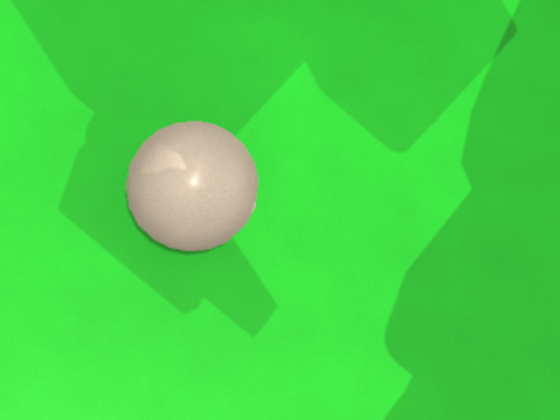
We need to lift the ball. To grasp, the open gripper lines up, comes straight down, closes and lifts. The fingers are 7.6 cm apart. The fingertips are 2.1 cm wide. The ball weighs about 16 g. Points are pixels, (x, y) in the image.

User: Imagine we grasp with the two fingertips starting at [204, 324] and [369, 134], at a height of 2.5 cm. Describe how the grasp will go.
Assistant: The fingers miss it, and close on air.
